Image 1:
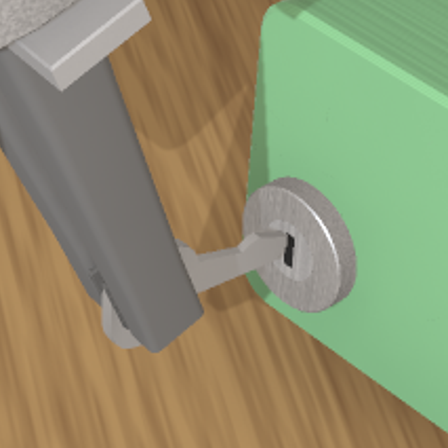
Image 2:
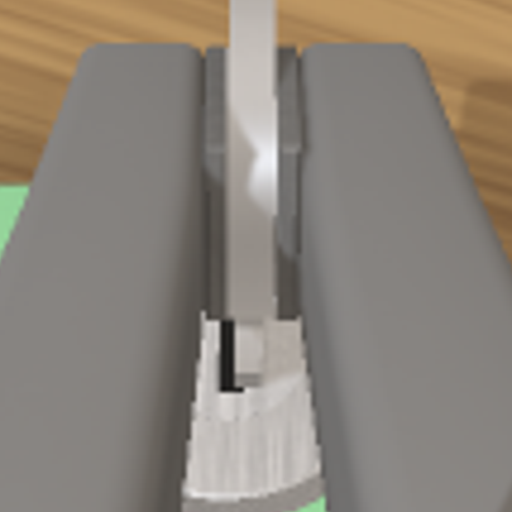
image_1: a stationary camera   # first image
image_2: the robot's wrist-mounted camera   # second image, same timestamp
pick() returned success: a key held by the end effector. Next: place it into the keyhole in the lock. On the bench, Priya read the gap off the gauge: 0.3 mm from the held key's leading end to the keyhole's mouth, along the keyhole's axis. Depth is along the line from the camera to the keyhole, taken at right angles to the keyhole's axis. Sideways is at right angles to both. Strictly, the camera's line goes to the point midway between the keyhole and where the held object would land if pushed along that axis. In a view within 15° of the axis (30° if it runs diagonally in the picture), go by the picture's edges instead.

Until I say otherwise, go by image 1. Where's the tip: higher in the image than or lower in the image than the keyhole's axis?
Higher
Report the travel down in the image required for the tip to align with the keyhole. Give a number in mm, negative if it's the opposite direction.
3
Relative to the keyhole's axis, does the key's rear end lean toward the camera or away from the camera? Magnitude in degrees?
Away, 4 degrees
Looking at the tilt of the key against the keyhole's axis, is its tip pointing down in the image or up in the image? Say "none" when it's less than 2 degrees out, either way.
Down
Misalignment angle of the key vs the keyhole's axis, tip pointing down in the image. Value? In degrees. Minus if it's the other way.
5
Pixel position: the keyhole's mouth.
[289, 250]
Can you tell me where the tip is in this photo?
[283, 237]
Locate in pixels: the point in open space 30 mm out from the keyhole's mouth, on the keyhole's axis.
[187, 307]
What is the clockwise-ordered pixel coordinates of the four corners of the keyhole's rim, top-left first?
[286, 232], [294, 237], [291, 268], [283, 262]
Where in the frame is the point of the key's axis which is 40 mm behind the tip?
[132, 301]
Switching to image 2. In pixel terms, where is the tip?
[247, 375]
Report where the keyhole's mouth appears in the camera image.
[232, 352]
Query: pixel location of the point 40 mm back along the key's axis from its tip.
[251, 116]
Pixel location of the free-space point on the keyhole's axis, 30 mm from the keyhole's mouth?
[187, 168]
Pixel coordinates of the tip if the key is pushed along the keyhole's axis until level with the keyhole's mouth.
[248, 377]
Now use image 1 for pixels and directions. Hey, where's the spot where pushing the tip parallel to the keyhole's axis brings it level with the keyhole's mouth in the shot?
[284, 237]
